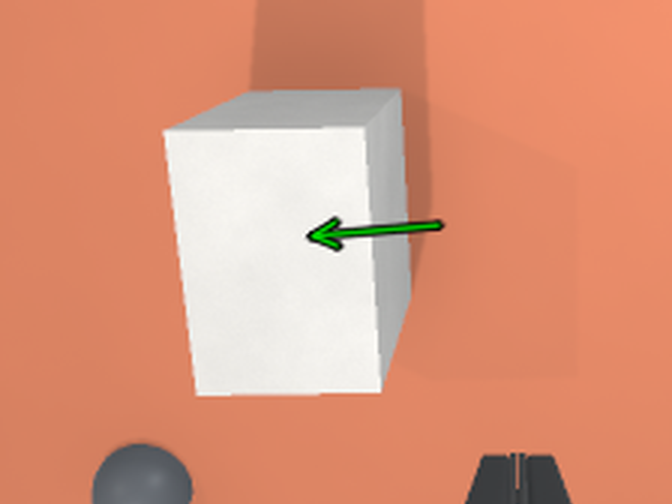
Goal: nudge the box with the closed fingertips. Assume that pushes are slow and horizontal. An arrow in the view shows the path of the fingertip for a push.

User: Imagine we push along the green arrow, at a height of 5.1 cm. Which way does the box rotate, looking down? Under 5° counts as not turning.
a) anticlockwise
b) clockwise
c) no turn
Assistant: c
